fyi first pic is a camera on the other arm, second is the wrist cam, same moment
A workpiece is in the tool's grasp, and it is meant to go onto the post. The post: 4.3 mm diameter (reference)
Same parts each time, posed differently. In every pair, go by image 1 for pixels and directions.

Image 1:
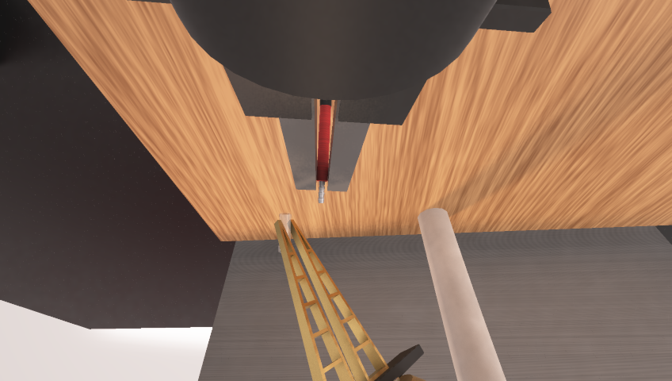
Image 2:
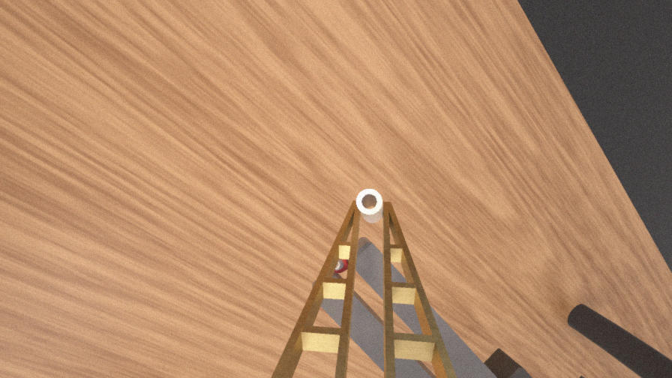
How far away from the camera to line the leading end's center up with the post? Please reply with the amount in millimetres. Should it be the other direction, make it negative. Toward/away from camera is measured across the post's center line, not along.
-5.7

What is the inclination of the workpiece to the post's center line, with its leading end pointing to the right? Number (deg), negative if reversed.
-2

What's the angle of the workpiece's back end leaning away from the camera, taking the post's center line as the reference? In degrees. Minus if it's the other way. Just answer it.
+2

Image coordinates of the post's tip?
(321, 203)

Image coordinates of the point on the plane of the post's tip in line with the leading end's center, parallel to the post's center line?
(285, 201)

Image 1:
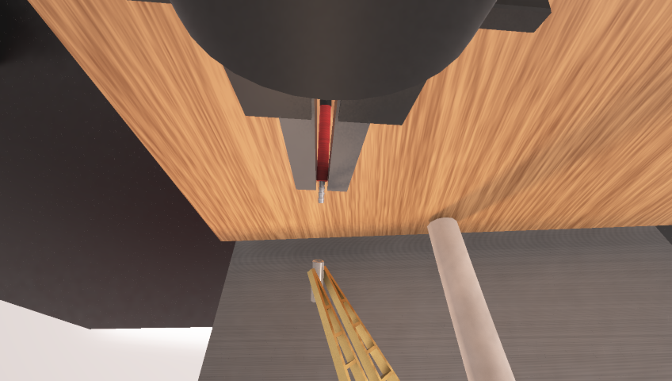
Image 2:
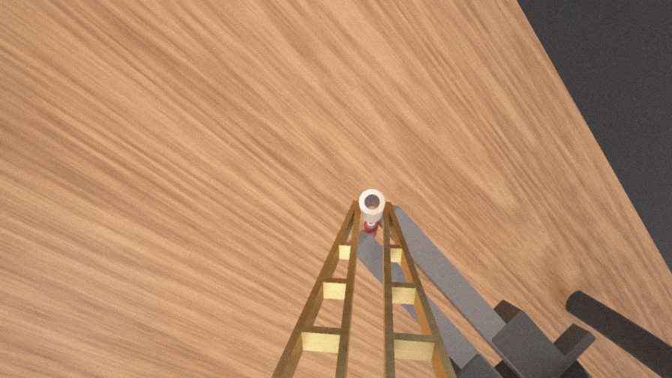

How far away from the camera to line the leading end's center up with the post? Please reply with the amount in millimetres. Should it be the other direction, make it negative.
0.0

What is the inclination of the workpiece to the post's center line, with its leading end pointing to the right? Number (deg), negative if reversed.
0

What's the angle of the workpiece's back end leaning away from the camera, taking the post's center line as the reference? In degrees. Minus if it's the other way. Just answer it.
0

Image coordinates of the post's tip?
(321, 203)

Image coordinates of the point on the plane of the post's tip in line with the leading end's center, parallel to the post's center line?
(321, 203)

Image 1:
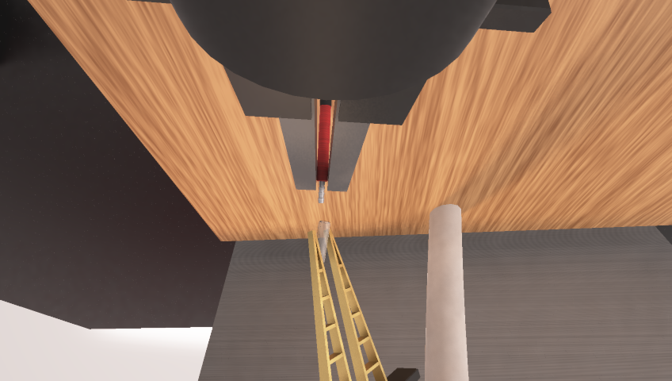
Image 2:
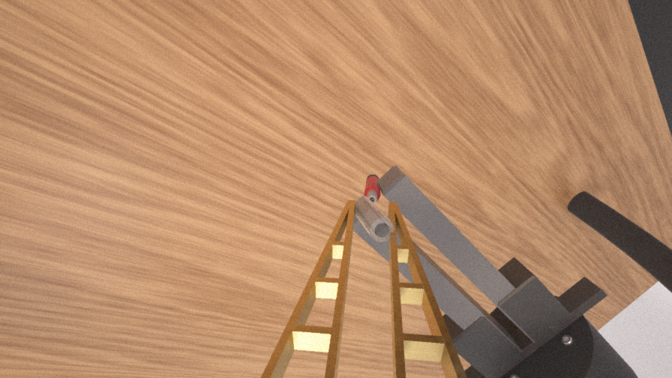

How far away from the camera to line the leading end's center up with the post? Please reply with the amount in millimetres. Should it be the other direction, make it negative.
-2.5

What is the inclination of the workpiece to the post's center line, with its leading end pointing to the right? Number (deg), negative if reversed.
+6

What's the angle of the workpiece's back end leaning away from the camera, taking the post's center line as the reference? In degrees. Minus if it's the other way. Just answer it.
-17

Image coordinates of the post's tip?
(321, 203)

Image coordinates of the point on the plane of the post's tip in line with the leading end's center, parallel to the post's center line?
(325, 203)

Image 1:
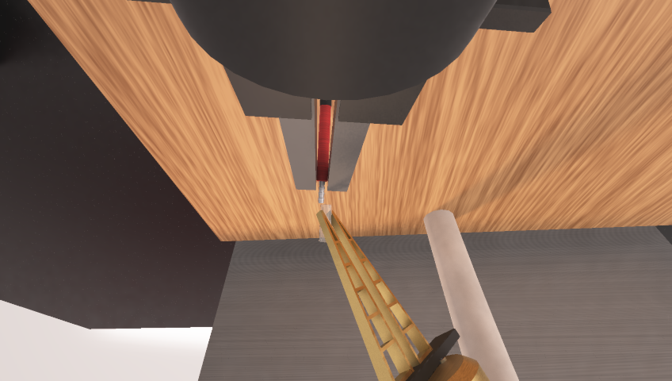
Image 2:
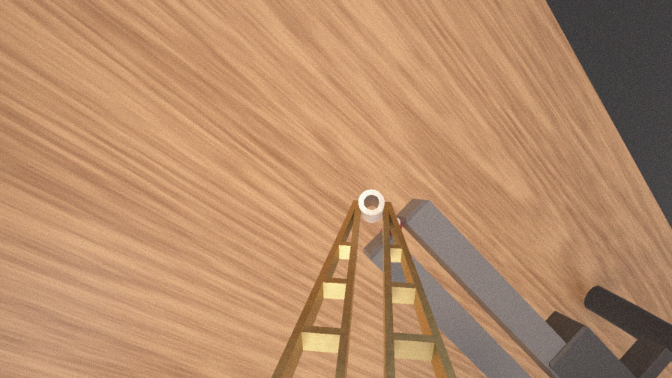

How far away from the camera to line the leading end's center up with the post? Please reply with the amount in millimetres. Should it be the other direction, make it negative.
-8.7

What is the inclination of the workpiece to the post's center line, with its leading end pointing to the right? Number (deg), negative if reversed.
0

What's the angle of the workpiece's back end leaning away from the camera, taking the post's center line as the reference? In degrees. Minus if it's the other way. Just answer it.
0

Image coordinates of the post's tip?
(321, 203)

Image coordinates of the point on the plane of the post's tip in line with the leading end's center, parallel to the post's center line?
(326, 203)

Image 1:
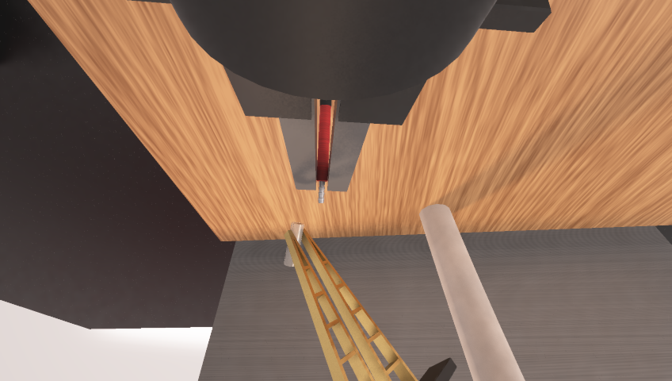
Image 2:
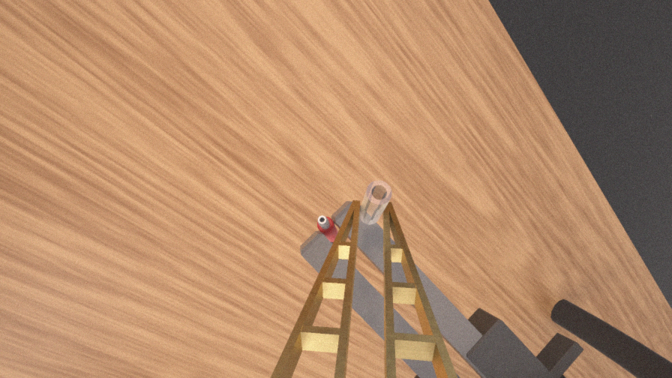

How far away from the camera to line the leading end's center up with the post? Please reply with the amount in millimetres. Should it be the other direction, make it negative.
+12.5

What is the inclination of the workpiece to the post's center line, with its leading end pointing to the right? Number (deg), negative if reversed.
+8

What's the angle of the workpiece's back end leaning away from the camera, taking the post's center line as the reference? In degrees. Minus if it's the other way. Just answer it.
+1

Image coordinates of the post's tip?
(321, 203)

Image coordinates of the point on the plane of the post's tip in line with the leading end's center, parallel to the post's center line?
(298, 202)

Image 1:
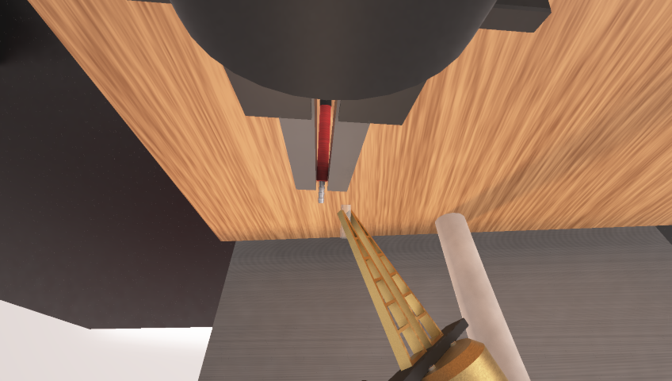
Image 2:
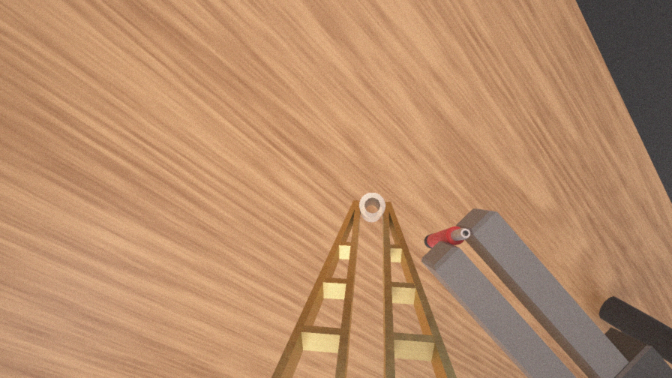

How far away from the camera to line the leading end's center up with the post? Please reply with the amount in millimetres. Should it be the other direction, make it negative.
-29.6

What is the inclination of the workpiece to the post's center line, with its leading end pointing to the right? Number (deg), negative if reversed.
-2

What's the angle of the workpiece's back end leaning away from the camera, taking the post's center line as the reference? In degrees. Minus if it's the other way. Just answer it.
-2

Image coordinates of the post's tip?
(321, 203)

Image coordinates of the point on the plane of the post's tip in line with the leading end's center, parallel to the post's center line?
(345, 203)
